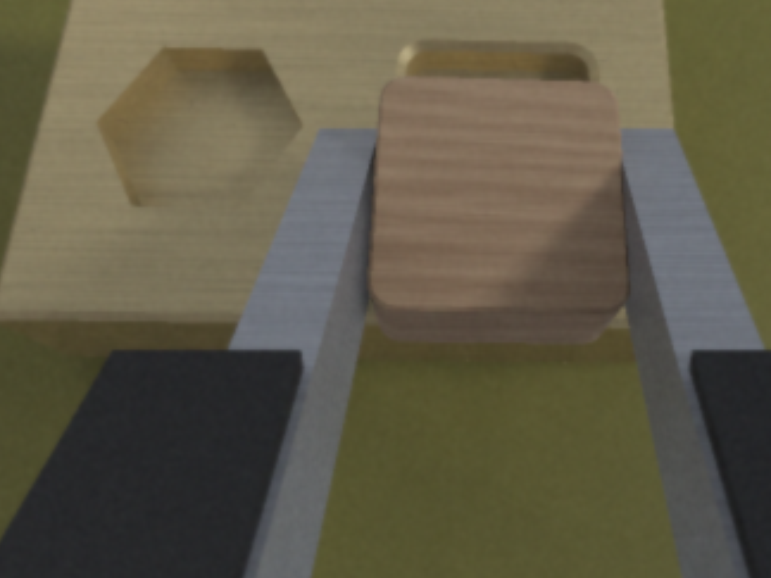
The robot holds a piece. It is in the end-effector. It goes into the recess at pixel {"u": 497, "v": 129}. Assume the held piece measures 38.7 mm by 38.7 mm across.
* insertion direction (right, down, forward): [-0.03, 0.40, 0.91]
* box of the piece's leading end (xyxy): [380, 137, 602, 341]
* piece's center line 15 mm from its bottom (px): (497, 203)
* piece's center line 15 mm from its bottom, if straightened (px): (494, 203)
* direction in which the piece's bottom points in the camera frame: [-0.06, 0.40, 0.91]
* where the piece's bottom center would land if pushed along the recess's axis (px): (490, 257)
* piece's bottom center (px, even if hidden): (492, 234)
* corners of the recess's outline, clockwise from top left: (406, 45), (589, 49), (597, 221), (396, 218)

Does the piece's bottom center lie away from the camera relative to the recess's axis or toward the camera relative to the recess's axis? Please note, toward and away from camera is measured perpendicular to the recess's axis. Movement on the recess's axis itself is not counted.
toward

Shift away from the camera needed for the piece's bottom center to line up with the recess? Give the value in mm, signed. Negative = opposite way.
+27.4
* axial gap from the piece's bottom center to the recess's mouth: 13.0 mm
